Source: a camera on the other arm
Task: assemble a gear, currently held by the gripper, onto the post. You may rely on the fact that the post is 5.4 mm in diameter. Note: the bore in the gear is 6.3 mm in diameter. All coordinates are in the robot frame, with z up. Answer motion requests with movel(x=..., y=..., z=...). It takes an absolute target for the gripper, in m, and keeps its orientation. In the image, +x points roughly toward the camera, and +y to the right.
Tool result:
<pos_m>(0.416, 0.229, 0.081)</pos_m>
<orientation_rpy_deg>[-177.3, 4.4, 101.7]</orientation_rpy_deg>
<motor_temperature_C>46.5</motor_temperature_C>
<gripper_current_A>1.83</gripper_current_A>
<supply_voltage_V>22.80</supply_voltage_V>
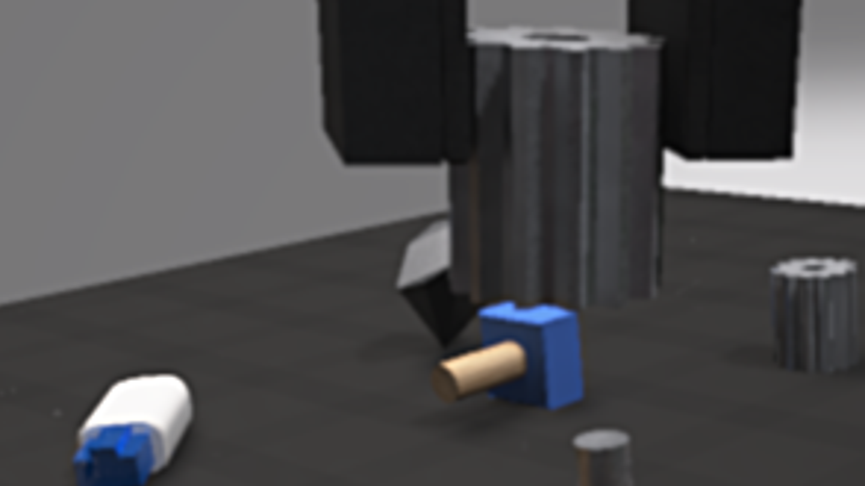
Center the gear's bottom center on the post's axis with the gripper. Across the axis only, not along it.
movel(x=0.418, y=0.232, z=0.081)
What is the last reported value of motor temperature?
46.5 C
